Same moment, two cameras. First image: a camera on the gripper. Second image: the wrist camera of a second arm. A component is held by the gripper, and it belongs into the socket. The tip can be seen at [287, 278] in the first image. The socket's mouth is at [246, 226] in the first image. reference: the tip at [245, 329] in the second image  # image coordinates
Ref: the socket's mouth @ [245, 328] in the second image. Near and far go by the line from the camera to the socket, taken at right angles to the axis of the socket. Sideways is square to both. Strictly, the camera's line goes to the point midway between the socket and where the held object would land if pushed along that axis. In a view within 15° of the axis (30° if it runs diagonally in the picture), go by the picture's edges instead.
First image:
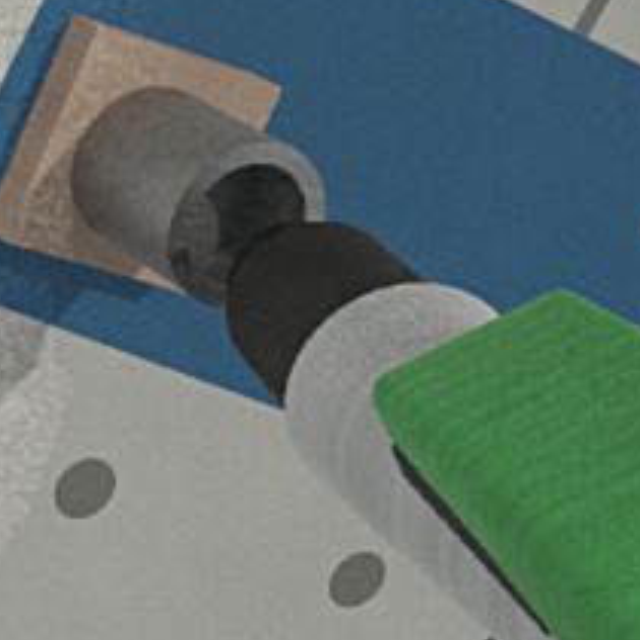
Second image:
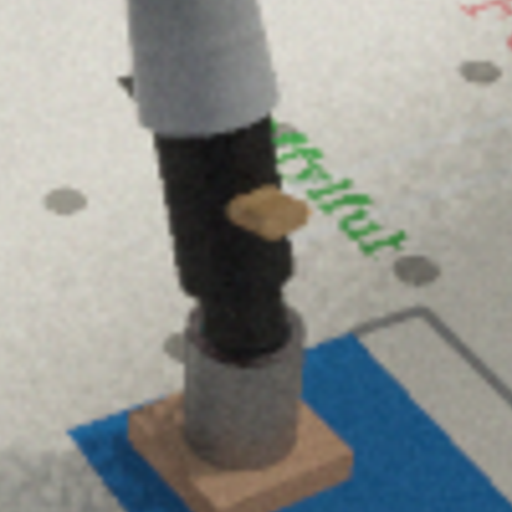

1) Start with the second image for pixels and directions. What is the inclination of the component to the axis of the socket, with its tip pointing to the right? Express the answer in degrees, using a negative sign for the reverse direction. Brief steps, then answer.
Tip at [245, 329]
30 mm back along its center line: [202, 75]
If it were straight, that would be at [259, 103]
The difference has a component of 59.2 px to the left
At about 9.92 px/mm, that's 59.2 / 9.92 = 6.0 mm
Its tail end leans asin(6.0 / 30) = 12° that way, so its tip points to the right
So: +12
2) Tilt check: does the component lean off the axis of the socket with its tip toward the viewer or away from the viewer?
toward
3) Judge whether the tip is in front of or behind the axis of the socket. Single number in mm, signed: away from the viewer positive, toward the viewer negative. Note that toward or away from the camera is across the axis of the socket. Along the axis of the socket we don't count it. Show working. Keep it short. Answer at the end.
The second image: tip at [245, 329], socket at [245, 328]
The first image: tip at [287, 278], socket at [246, 226]
Let g be the gap along the axis, d the offset away from the second image's camera, and s the offset to the right in the second image
s ≈ 0.0 mm
In the second image it looks -0.1 mm out along the axis: 0.76 g + 0.65 d = -0.1
In the first image it looks 4.6 mm out along the axis: 0.61 g - 0.71 d + 0.35 s = 4.6
Solving: g = 3.1 mm, d = -3.8 mm
So: -3.8
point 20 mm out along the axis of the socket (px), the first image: [403, 321]
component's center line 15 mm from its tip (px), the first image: [348, 340]
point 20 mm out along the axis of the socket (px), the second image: [254, 185]
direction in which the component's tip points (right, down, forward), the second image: [0.21, 0.90, 0.37]
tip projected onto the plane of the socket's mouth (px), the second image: [244, 350]
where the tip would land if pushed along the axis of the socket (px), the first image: [264, 263]
